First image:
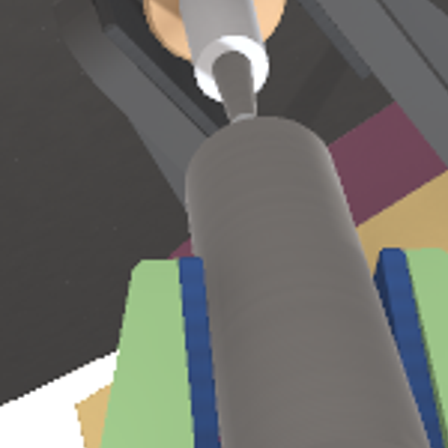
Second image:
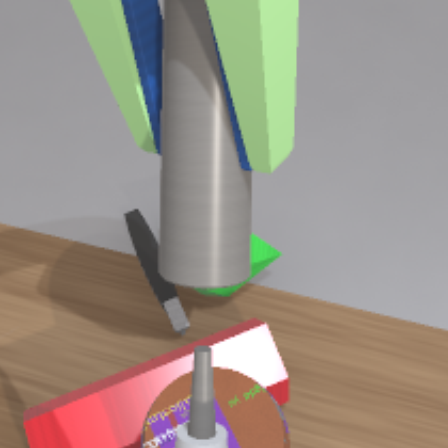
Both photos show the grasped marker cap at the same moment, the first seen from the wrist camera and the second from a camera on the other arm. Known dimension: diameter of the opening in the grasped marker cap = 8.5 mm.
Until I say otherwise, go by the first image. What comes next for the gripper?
It's lined up and straight, so slide it straight on.
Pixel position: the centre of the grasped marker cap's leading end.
x=259, y=181
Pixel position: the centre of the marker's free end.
x=245, y=124
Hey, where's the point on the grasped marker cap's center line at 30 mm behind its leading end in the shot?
x=321, y=439
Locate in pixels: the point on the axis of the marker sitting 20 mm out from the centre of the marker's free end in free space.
x=277, y=256
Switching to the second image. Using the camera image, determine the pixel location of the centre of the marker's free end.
x=203, y=348
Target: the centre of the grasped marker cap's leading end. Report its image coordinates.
x=204, y=274
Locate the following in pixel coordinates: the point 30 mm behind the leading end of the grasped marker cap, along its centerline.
x=208, y=38
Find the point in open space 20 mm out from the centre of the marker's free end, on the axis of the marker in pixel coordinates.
x=205, y=191
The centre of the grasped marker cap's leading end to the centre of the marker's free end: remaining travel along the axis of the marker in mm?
9.5 mm
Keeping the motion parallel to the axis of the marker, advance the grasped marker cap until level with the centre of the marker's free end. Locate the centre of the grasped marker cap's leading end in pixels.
x=203, y=348
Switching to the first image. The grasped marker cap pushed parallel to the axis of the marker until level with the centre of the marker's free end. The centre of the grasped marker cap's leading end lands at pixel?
x=245, y=124
